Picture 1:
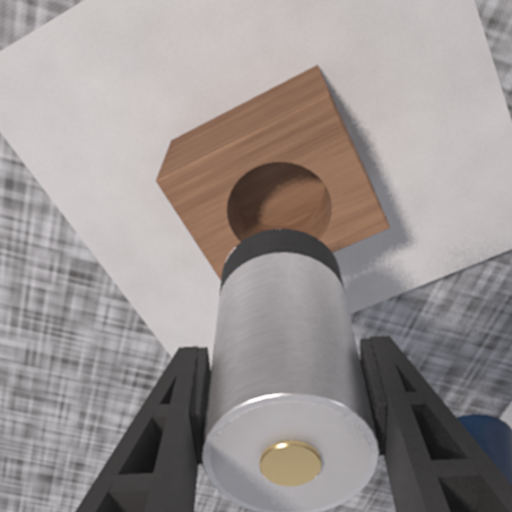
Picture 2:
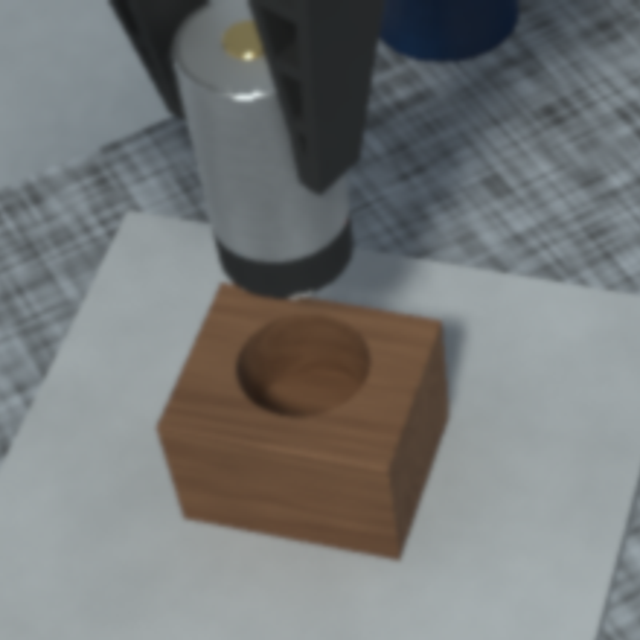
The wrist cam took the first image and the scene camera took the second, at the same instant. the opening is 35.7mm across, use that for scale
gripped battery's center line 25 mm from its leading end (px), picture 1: (283, 337)
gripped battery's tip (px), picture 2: (286, 249)
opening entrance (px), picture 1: (279, 211)
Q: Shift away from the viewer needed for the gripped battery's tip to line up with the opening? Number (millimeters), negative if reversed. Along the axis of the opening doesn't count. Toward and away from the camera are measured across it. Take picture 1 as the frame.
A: -1
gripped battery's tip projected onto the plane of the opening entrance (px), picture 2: (307, 364)
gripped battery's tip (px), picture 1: (280, 280)
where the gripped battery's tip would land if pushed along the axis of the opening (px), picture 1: (276, 213)
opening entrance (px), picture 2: (303, 364)
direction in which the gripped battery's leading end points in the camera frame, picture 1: [0.01, -0.49, 0.87]
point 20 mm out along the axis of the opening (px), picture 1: (281, 240)
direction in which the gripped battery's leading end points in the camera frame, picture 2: [0.03, 0.50, 0.86]
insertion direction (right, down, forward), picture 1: [0.00, -0.50, 0.87]
